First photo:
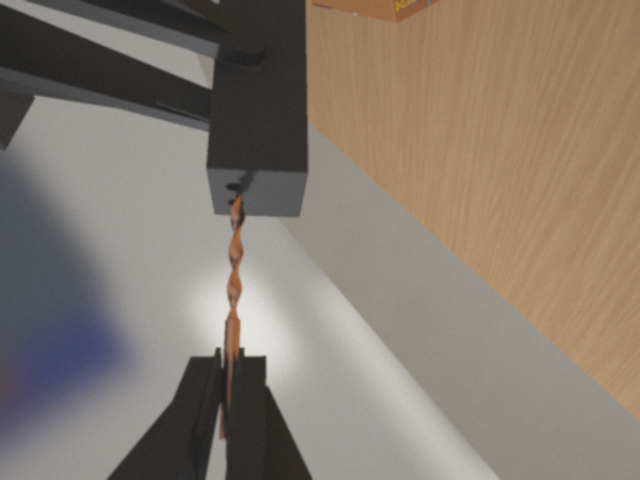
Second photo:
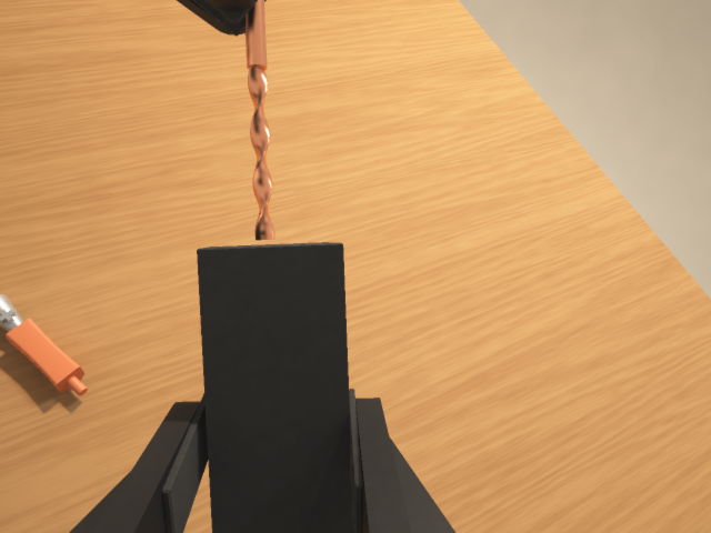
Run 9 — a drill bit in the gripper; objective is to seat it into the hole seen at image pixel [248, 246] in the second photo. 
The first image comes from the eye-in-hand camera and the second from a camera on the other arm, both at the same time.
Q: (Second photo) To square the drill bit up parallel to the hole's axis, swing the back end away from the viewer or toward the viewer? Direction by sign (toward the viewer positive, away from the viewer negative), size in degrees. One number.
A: 0
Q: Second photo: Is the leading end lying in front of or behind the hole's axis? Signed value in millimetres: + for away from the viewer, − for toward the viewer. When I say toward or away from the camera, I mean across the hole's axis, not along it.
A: 1
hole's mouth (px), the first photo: x=234, y=187
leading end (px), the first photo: x=238, y=196
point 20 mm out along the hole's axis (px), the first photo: x=230, y=273
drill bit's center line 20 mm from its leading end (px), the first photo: x=234, y=281
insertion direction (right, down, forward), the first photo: [-0.02, -0.92, 0.38]
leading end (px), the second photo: x=265, y=239
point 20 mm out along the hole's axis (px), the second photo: x=242, y=123
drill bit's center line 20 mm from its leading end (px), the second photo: x=259, y=119
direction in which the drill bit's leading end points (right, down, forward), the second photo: [0.04, 1.00, 0.06]
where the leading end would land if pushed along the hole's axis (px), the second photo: x=265, y=245
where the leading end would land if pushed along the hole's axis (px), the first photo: x=238, y=193
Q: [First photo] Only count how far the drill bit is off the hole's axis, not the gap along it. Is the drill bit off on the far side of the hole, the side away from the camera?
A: Yes
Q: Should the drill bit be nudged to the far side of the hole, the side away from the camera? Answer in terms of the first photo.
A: No
